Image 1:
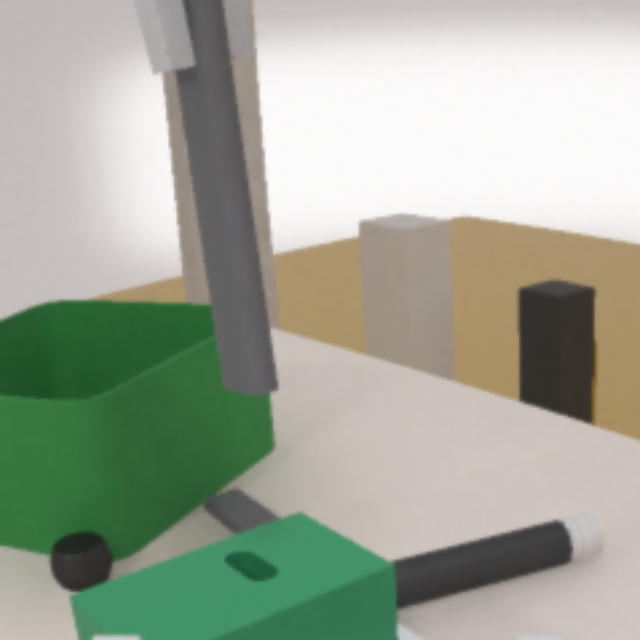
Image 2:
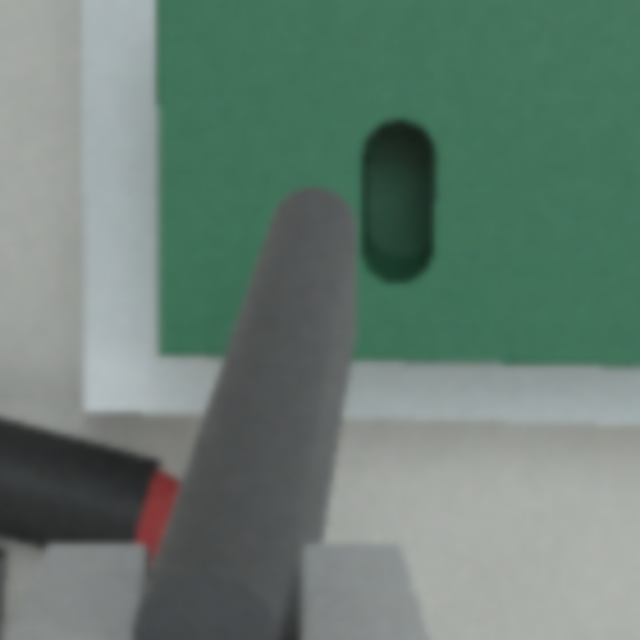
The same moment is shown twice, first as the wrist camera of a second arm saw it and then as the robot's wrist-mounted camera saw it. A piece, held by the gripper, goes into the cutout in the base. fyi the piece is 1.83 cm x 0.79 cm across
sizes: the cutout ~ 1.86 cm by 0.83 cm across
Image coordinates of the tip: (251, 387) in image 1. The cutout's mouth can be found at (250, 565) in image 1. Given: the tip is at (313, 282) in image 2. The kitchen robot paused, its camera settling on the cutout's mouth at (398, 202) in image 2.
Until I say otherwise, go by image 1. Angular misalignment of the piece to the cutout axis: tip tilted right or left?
right
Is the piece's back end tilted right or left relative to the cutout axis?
left
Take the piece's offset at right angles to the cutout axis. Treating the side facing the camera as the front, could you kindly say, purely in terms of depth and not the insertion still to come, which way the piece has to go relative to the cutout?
Toward the front
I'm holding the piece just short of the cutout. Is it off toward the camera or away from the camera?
It's off away from the camera.
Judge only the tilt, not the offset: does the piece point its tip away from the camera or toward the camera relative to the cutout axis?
toward
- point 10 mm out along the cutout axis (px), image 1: (246, 529)
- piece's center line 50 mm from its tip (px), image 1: (219, 180)
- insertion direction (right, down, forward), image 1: [0.06, 0.88, 0.47]
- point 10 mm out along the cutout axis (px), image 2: (395, 213)
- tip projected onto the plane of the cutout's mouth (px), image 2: (339, 219)
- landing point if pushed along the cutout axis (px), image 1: (268, 554)
